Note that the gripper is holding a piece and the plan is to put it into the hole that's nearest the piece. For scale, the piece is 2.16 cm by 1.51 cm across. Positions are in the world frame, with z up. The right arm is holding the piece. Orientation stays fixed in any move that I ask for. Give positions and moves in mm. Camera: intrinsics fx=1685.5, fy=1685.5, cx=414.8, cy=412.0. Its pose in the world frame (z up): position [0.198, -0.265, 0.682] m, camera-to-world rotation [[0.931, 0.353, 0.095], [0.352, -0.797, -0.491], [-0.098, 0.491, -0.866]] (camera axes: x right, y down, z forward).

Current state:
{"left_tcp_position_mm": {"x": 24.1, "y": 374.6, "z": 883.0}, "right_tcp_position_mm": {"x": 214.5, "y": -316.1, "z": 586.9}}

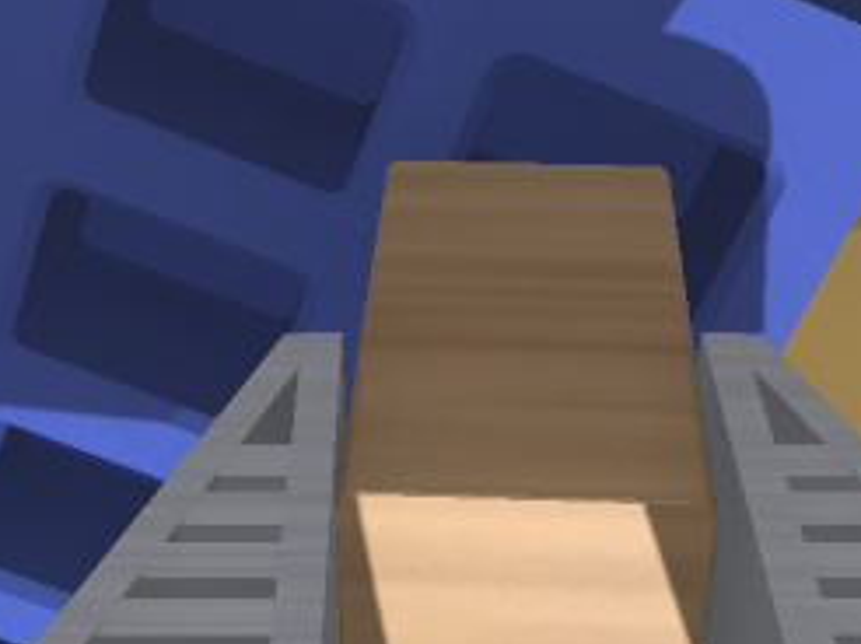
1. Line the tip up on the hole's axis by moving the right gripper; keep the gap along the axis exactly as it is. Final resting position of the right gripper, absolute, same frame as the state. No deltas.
{"x": 218.8, "y": -311.3, "z": 586.9}
